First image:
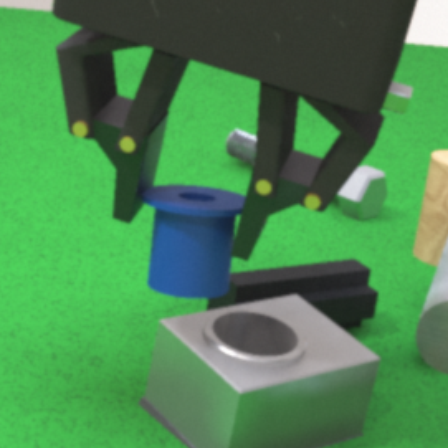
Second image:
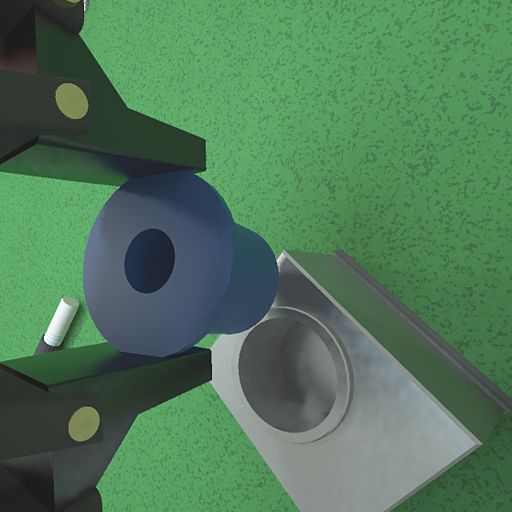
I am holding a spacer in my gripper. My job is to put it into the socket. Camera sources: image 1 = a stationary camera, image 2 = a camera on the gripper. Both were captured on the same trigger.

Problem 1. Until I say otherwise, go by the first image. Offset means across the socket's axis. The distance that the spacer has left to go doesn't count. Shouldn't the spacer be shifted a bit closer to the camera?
No

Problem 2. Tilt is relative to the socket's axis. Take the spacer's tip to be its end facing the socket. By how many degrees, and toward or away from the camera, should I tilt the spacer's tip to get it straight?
10 degrees, away from the camera.

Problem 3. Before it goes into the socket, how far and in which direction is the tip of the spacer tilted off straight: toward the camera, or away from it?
10° toward the camera

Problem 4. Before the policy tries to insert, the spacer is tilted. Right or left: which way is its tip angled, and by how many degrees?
Right, 5 degrees

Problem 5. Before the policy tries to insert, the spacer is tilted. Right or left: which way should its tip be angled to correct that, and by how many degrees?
Left, 5 degrees

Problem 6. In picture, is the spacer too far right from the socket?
No
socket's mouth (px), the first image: (255, 333)
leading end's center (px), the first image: (188, 286)
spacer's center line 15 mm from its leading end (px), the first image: (192, 240)
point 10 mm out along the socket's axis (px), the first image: (261, 306)
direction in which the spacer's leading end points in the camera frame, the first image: [-0.11, 0.98, 0.13]
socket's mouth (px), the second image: (283, 374)
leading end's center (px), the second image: (228, 279)
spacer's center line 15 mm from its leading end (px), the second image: (192, 271)
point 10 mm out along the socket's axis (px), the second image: (260, 381)
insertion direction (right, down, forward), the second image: [0.68, 0.01, 0.74]
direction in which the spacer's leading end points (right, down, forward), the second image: [0.55, 0.13, 0.83]
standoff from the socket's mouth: 13.8 mm
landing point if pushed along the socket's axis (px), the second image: (261, 280)
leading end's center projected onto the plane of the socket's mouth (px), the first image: (180, 324)
